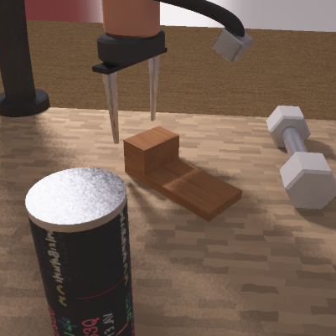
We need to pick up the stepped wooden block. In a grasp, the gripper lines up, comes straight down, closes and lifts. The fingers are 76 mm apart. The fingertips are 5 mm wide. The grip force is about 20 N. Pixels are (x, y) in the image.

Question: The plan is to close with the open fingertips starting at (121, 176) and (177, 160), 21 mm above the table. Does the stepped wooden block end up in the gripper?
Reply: No.
